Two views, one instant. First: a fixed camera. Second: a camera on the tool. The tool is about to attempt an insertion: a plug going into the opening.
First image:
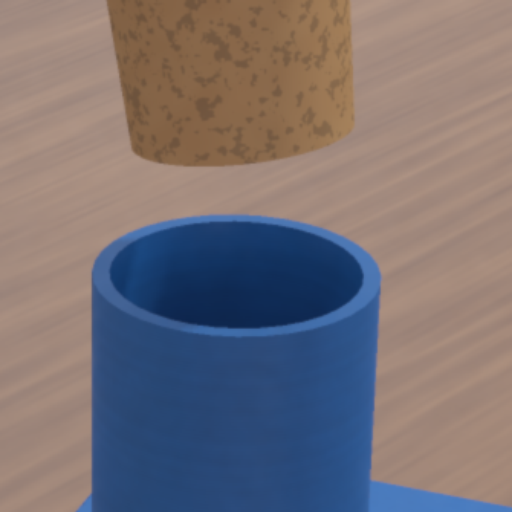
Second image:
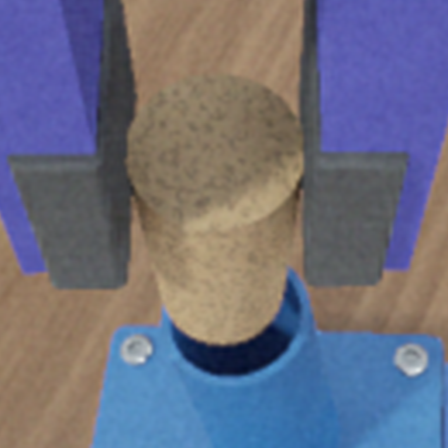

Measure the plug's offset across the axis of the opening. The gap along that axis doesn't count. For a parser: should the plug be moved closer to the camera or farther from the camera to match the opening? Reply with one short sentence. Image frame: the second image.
It should be moved farther from the camera.
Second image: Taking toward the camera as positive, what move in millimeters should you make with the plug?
-0.9 mm
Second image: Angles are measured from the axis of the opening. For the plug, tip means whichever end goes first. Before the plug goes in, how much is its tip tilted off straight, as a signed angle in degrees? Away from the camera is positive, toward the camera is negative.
+8°
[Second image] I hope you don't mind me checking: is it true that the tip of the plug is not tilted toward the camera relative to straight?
Yes
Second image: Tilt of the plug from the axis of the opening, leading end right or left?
left
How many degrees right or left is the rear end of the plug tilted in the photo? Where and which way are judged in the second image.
7° right.
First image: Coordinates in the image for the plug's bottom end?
(242, 134)
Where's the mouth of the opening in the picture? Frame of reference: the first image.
(236, 272)
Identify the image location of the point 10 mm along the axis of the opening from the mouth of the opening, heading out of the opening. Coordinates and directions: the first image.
(239, 148)
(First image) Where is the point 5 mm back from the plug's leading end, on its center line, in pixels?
(235, 67)
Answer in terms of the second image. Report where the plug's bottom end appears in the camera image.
(222, 286)
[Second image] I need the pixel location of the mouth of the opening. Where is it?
(235, 315)
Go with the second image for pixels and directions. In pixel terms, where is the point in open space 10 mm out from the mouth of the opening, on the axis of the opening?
(223, 282)
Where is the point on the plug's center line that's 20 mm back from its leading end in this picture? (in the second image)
(219, 220)
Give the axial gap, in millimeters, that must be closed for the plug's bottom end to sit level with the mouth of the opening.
10.7 mm
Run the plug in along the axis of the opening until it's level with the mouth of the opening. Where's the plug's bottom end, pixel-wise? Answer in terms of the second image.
(235, 321)
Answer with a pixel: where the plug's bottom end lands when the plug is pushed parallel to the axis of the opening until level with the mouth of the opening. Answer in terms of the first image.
(238, 267)
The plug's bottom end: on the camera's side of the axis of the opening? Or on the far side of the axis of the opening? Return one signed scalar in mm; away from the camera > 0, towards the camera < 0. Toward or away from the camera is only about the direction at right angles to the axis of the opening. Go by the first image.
0.9
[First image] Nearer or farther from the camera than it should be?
farther
